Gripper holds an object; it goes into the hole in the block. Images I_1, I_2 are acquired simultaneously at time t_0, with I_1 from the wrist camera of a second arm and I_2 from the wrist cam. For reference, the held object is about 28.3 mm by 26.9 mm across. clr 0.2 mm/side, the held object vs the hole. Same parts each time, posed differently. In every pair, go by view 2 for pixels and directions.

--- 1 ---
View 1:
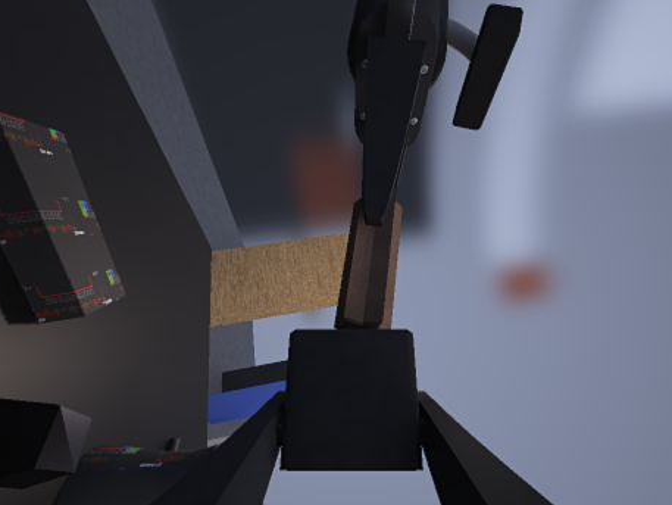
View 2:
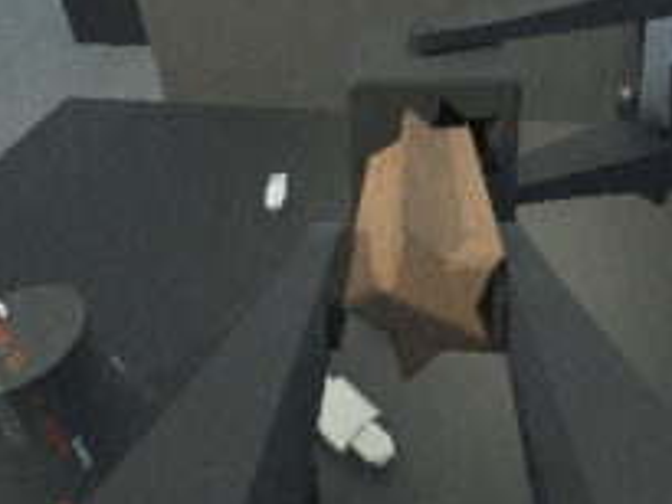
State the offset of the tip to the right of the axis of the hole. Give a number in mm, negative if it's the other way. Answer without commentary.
-9.9
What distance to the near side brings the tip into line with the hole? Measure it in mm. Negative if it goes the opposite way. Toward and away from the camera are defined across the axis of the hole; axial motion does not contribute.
-1.6
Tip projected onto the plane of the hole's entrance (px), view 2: [423, 143]

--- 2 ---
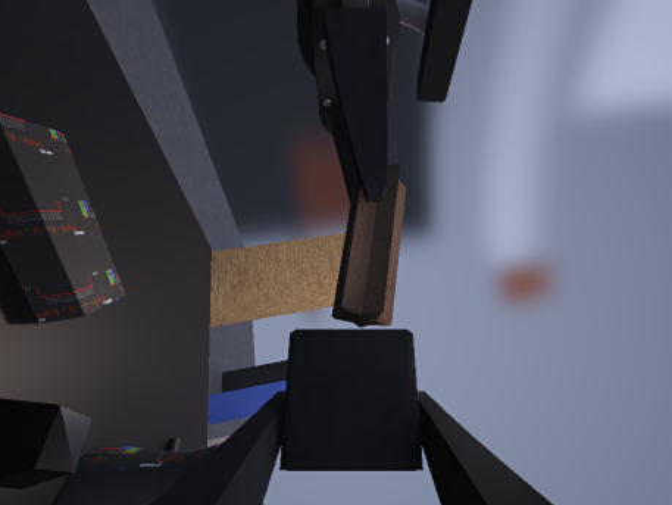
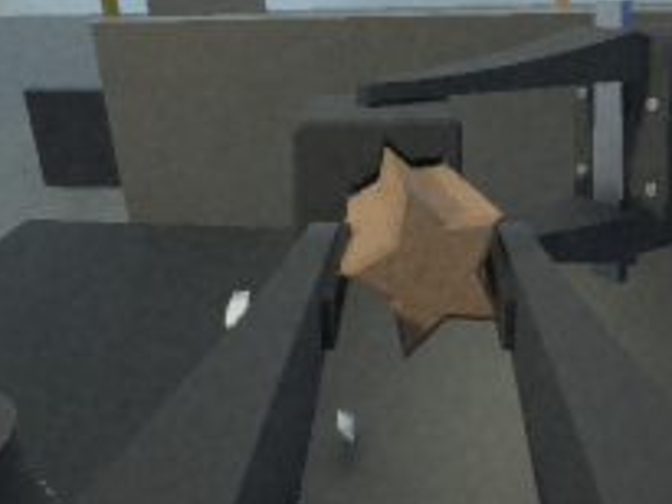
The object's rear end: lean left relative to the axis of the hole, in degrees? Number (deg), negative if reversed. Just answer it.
-3
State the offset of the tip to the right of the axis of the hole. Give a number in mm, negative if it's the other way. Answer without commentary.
0.0
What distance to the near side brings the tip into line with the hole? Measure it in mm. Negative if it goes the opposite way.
-0.2
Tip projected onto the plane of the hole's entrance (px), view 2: [402, 187]

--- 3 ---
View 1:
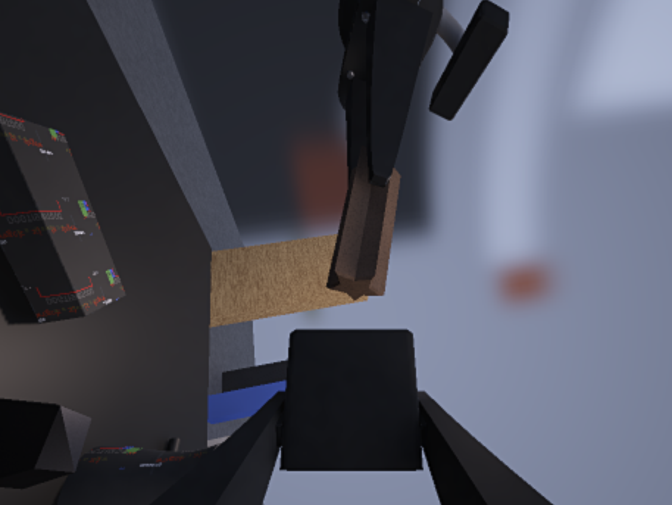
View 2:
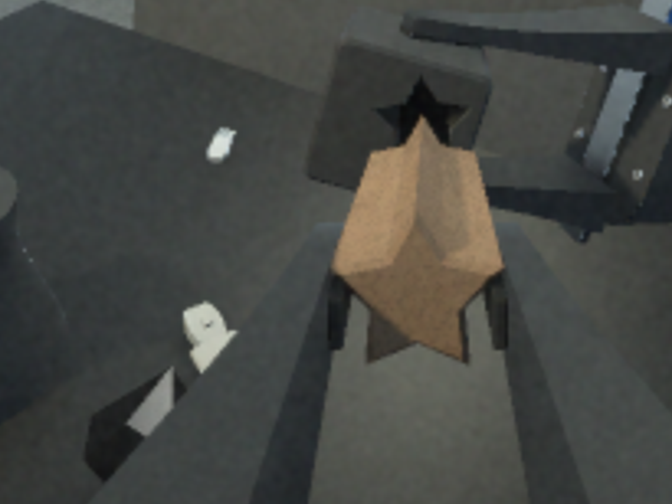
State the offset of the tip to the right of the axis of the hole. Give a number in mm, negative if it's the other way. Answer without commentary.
1.0
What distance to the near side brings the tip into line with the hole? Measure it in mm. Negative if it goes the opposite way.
3.2
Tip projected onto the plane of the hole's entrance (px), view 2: [425, 134]

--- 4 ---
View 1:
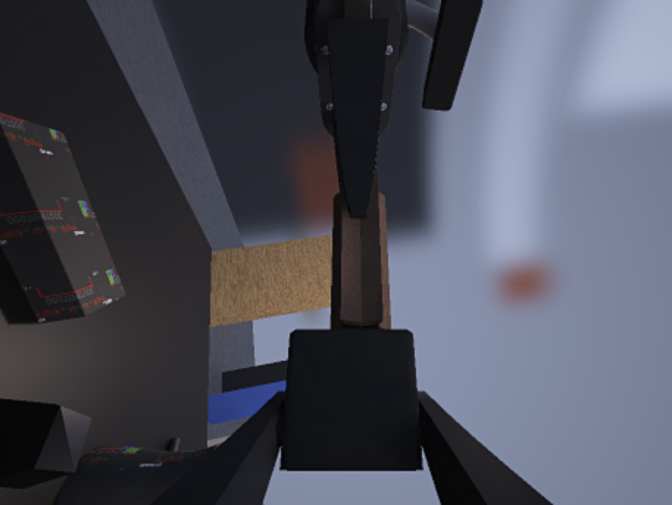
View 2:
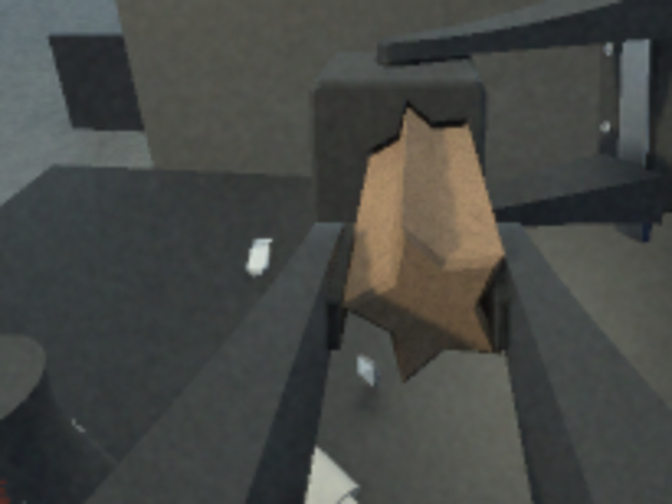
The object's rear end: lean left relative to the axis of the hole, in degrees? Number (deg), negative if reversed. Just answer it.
0
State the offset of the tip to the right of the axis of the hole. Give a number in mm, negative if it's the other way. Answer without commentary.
0.0
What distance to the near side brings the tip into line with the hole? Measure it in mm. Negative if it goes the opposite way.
0.0
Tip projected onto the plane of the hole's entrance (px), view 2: [424, 151]

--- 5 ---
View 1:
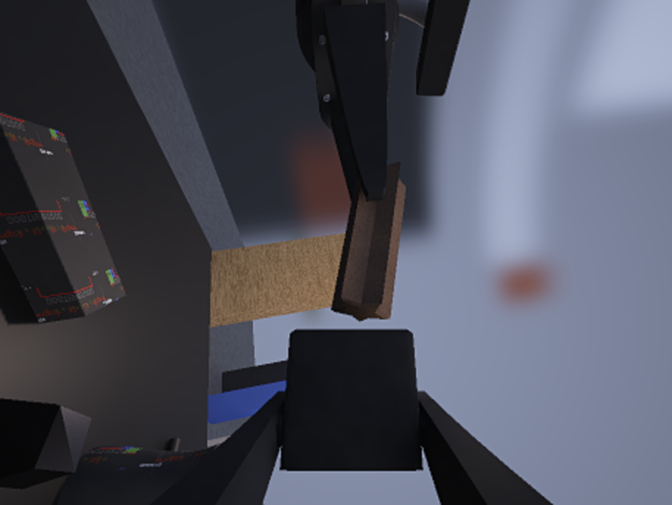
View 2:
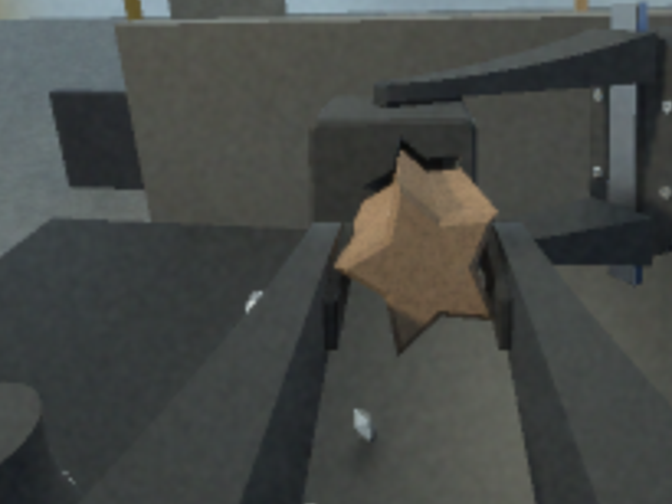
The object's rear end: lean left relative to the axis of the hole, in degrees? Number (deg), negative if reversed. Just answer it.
-1
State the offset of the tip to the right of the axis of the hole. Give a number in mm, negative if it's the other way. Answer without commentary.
0.0
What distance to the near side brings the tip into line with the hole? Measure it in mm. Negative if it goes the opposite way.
0.2
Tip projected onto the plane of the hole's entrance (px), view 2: [417, 187]
